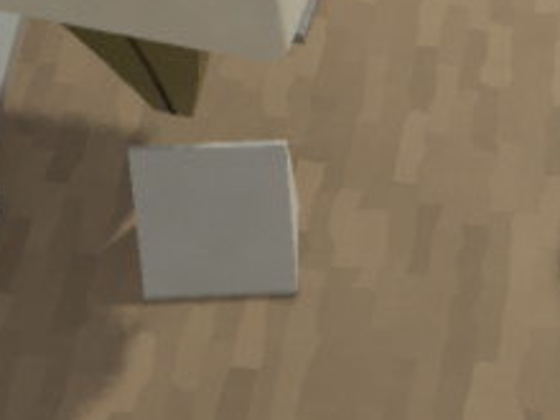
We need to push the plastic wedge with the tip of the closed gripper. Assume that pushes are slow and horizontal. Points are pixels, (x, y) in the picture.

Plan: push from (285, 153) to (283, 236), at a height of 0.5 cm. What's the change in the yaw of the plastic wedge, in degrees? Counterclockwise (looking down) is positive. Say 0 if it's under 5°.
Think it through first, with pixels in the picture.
In the picture, it goes mostly down.
The center of mass is at (218, 217). Projected to the push's height, it's at (222, 231).
The push's line passes right of the center of mass.
Pushing down, right of the center of mass, turns it clockwise.
Answer: -36
